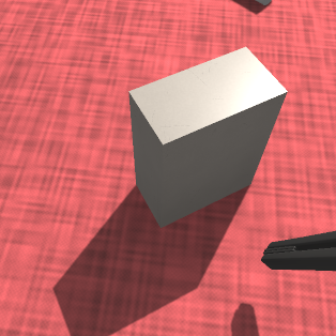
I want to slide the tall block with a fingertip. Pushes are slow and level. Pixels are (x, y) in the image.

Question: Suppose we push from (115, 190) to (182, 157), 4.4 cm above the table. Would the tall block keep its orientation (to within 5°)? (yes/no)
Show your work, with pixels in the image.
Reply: In the image, it goes mostly right.
The center of mass is at (199, 145). Projected to the push's height, it's at (201, 131).
The push's line passes below the center of mass.
Pushing right, below the center of mass, turns it counterclockwise.
Answer: no
